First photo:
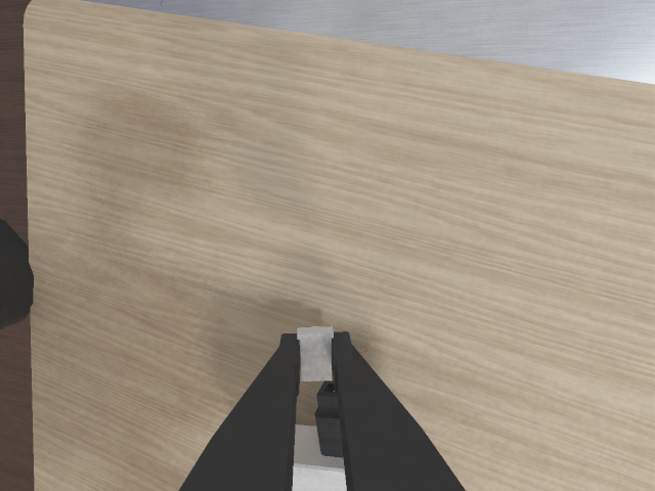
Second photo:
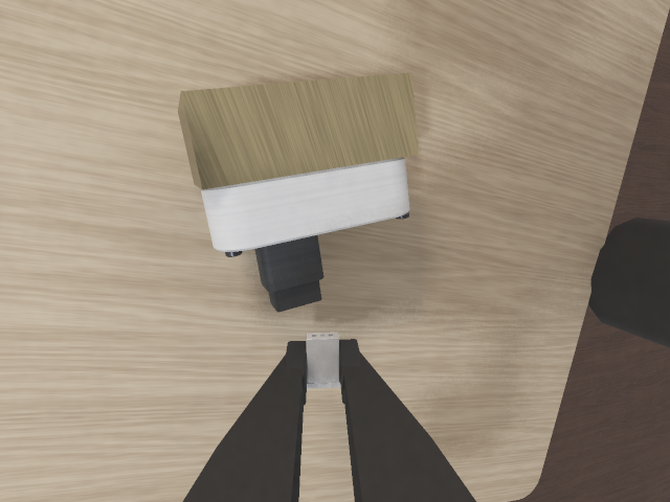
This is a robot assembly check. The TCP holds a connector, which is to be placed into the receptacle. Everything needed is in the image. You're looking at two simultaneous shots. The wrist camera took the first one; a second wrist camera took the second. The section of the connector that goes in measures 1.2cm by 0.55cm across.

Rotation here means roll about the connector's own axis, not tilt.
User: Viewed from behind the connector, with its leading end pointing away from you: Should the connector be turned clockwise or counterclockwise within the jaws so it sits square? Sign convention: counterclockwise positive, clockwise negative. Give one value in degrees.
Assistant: 0
